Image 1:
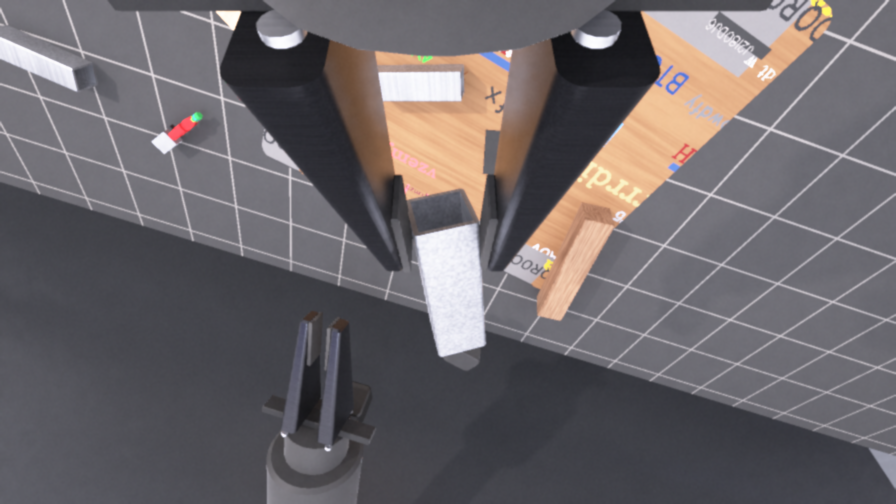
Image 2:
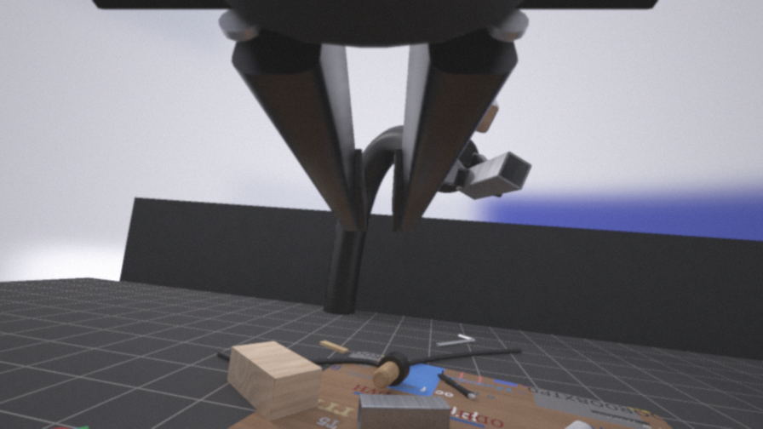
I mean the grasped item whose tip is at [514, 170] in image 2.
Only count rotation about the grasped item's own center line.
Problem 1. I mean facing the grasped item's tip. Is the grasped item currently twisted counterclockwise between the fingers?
no
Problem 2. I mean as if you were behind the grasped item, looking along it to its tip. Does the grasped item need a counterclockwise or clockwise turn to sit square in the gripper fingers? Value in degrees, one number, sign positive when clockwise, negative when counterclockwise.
13
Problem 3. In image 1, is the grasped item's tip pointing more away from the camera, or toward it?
away
